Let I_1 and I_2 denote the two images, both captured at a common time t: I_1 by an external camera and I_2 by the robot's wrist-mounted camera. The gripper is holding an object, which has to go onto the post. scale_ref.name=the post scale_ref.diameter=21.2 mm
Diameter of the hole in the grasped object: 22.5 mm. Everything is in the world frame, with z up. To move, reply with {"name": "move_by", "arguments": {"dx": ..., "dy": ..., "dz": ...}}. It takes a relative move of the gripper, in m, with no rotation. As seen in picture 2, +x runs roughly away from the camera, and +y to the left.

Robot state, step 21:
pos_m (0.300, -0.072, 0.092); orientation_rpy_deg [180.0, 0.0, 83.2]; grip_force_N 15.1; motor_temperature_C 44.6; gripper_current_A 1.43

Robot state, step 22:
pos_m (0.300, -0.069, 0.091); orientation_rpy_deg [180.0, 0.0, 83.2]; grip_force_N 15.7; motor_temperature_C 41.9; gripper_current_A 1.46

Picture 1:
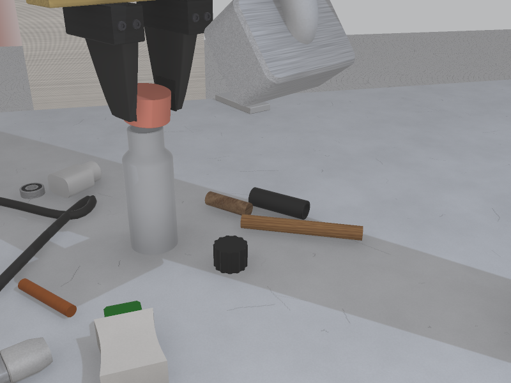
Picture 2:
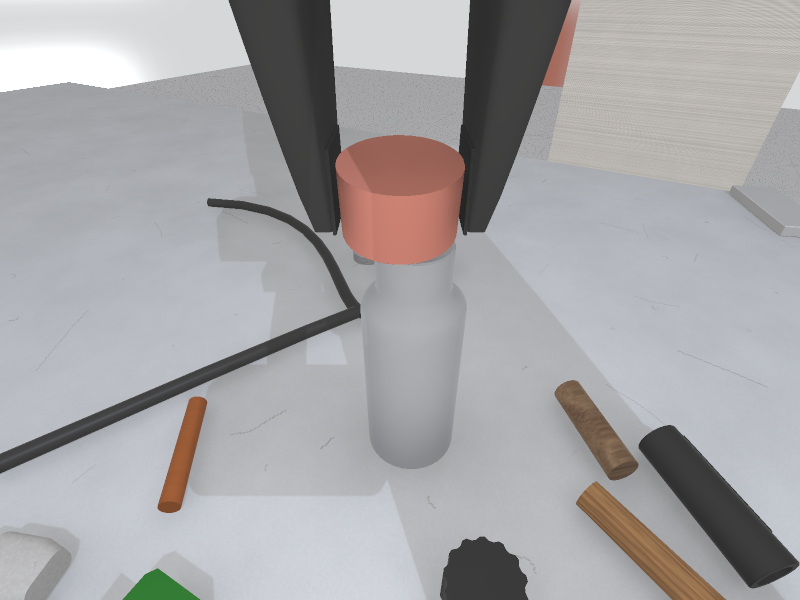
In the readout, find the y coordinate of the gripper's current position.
-0.069 m
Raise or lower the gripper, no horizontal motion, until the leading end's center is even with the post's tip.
{"name": "move_by", "arguments": {"dx": 0.000, "dy": 0.000, "dz": -0.008}}
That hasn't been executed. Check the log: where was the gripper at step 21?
(0.300, -0.072, 0.092)
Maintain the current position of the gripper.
{"name": "move_by", "arguments": {"dx": 0.000, "dy": 0.000, "dz": 0.000}}
